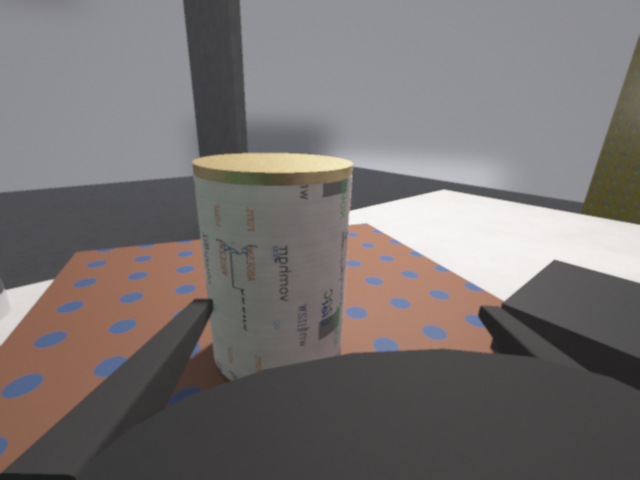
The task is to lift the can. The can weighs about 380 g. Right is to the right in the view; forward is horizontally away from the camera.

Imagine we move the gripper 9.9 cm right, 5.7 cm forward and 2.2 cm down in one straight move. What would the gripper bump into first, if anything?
Nothing

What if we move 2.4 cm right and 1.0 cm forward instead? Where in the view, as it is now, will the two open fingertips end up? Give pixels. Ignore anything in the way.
(287, 291) and (531, 297)

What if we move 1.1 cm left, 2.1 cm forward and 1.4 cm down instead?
(206, 305) and (420, 310)

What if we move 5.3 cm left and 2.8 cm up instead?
(27, 218) and (322, 226)

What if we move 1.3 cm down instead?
(217, 337) and (470, 343)
